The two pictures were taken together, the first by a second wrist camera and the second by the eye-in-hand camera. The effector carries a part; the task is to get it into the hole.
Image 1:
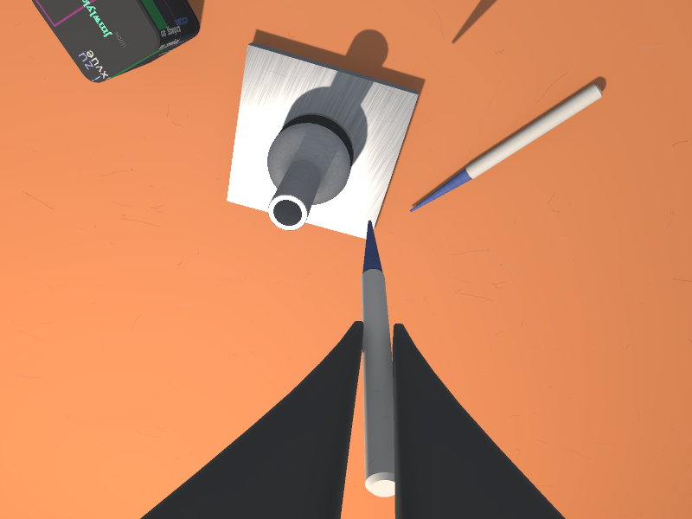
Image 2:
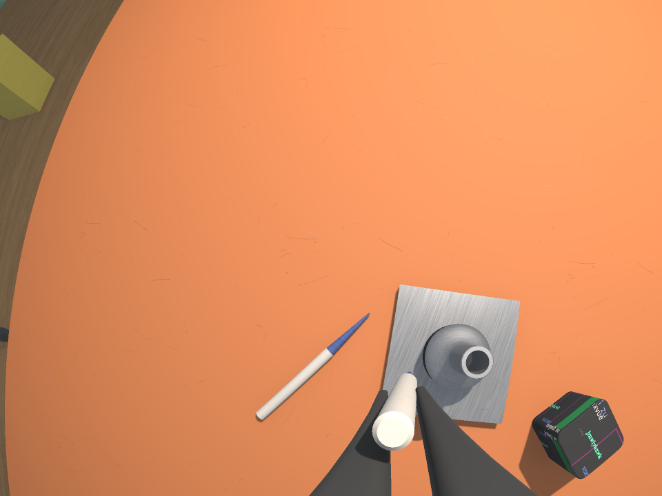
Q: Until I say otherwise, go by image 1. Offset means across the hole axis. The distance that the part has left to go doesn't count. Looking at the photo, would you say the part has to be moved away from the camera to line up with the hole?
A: Yes

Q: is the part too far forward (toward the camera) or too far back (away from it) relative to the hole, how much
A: too far forward, 9.5 mm

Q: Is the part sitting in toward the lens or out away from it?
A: in

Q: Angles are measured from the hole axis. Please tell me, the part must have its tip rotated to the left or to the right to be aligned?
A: To the right.

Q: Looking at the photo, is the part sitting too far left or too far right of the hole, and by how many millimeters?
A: Too far right, 33.6 mm

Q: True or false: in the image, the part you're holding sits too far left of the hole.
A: False

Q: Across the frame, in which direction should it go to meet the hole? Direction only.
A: left
